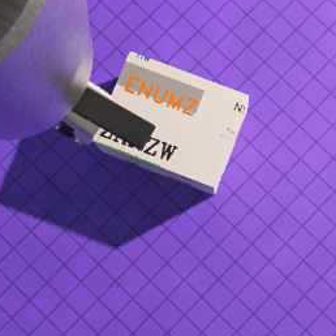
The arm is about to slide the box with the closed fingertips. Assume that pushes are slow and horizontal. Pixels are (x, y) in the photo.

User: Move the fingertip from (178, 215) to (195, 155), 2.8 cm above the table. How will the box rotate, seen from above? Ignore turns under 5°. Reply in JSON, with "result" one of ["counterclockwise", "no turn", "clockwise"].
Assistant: {"result": "counterclockwise"}
